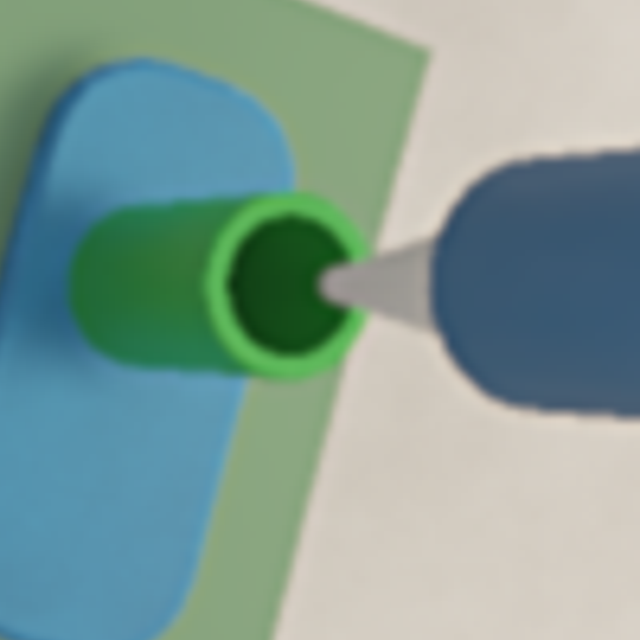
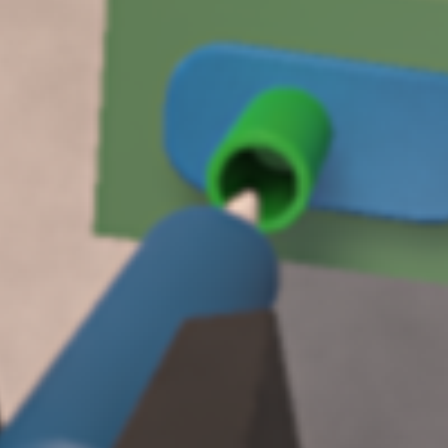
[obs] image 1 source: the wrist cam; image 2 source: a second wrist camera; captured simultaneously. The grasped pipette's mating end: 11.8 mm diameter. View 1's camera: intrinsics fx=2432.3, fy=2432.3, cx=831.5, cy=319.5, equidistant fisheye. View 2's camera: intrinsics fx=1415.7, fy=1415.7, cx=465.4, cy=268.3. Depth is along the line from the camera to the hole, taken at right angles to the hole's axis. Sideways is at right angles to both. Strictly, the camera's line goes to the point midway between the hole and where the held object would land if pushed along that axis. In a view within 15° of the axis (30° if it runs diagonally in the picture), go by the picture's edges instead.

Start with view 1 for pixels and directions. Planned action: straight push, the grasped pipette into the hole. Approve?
Yes. It's lined up and straight, so push it straight in.
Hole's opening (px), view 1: (291, 285)
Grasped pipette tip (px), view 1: (334, 285)
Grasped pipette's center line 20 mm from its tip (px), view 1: (452, 284)
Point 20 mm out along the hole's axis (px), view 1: (400, 285)
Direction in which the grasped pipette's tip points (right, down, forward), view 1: [-0.61, -0.01, 0.79]
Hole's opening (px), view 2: (257, 184)
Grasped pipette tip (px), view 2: (249, 201)
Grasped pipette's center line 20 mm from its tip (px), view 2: (225, 243)
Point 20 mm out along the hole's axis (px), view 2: (236, 222)
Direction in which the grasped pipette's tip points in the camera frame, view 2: [0.01, -0.32, 0.95]
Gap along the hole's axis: 9 mm
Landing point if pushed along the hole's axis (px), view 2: (258, 185)
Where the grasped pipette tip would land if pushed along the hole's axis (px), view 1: (290, 285)
